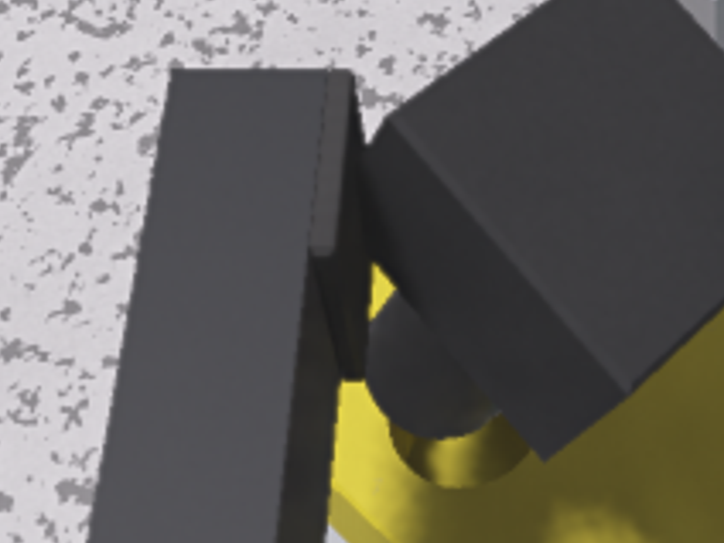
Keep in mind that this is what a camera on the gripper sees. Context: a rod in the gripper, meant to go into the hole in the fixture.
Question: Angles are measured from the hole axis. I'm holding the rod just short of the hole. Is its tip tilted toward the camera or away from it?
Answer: Away from the camera.
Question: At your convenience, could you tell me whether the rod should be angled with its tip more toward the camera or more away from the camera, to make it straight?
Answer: Toward
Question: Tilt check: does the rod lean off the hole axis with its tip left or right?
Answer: left
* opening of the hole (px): (465, 415)
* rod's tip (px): (437, 362)
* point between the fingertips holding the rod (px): (587, 141)
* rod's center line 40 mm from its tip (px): (598, 186)
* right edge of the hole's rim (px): (540, 396)
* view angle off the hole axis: 28°
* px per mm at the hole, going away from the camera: 9.9
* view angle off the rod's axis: 23°
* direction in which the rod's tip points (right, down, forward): [-0.34, 0.45, 0.82]
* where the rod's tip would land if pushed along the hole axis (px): (449, 415)
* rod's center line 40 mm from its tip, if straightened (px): (370, 81)
